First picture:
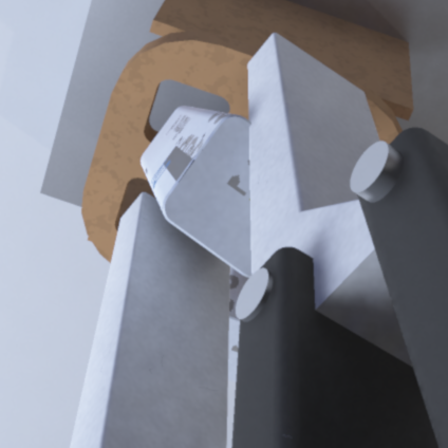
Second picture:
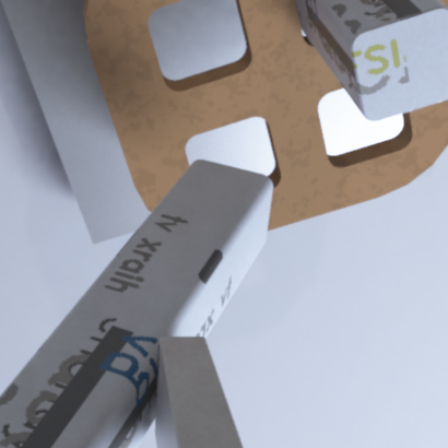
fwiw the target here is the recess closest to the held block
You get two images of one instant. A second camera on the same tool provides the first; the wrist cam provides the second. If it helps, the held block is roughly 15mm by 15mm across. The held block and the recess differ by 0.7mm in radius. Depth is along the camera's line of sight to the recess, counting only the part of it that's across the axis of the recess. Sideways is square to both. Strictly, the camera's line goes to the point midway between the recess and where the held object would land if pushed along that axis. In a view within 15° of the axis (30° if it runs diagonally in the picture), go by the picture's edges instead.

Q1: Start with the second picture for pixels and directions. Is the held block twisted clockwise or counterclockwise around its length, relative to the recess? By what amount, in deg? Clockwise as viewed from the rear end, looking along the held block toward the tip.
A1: 19° clockwise

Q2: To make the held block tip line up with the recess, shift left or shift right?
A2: Right

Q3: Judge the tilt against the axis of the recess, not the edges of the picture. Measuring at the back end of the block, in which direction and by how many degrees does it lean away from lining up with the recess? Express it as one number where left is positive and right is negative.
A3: +28°

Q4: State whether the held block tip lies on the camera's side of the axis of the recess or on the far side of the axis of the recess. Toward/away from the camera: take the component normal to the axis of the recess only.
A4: Camera's side

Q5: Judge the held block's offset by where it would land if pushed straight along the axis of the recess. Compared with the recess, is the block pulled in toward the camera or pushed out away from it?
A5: Pulled in
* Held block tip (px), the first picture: (189, 154)
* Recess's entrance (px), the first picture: (186, 120)
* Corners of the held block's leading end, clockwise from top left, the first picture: (181, 101), (242, 145), (197, 207), (136, 163)
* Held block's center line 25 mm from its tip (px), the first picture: (201, 163)
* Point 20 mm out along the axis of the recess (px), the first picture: (167, 166)
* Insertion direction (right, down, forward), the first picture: [0.11, -0.38, 0.92]
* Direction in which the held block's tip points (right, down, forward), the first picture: [-0.15, 0.05, 0.99]
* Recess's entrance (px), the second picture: (233, 163)
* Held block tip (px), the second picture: (228, 203)
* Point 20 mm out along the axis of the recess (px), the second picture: (254, 214)
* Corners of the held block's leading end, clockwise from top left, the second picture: (191, 155), (275, 176), (265, 249), (186, 227)
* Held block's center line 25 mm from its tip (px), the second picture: (174, 278)
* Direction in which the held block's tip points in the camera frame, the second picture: [0.45, -0.52, 0.73]
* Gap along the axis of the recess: 19.1 mm
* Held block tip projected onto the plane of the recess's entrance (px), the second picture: (210, 154)
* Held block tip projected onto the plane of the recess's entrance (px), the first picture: (205, 110)
